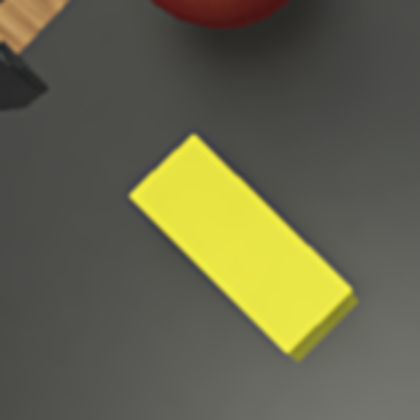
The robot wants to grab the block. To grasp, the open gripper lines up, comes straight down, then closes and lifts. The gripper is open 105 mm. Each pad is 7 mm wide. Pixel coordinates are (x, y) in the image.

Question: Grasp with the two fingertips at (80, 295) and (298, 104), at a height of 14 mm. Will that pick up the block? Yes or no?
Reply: Yes
